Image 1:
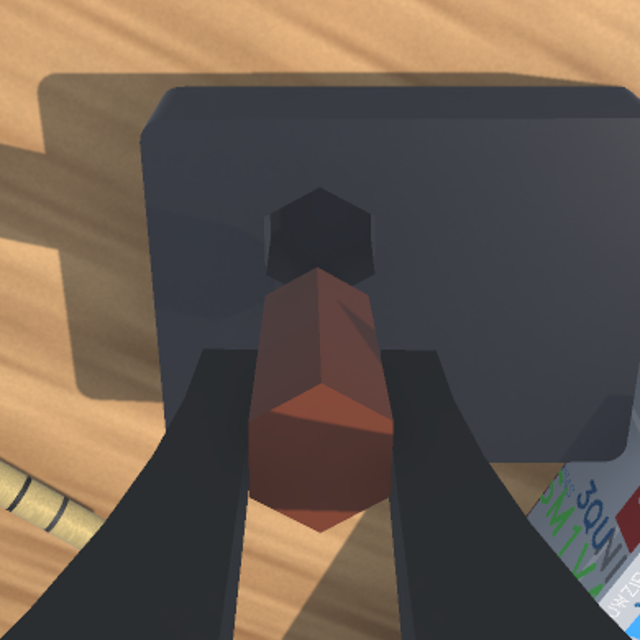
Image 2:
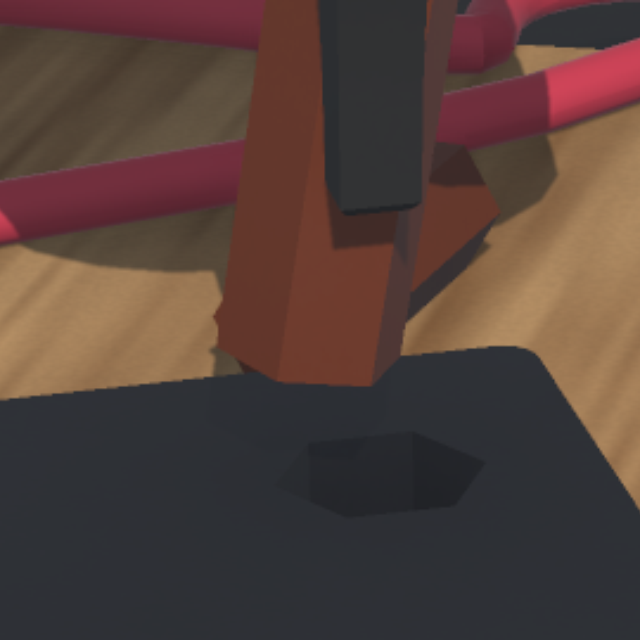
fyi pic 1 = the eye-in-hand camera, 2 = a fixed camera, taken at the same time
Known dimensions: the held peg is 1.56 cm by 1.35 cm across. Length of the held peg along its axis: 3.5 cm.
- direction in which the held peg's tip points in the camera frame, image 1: [-0.04, -0.23, 0.97]
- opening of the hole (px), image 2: [380, 473]

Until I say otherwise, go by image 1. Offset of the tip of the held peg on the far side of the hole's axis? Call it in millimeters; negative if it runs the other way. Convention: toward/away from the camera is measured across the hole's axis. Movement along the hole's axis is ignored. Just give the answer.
6

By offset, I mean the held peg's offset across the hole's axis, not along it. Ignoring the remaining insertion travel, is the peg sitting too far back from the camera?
Yes.
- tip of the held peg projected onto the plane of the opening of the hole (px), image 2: [312, 479]

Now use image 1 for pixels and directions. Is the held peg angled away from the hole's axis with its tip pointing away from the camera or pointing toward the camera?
away

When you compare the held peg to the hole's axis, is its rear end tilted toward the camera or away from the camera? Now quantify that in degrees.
toward, 10 deg
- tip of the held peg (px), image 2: [308, 351]
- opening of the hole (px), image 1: [320, 246]

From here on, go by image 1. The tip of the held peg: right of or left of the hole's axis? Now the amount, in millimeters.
0 mm
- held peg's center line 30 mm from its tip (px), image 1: [320, 432]
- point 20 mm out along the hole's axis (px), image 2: [375, 250]
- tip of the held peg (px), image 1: [316, 323]
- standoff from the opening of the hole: 12 mm
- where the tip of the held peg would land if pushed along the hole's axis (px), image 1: [317, 282]

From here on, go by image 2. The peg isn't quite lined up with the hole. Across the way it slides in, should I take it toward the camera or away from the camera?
away
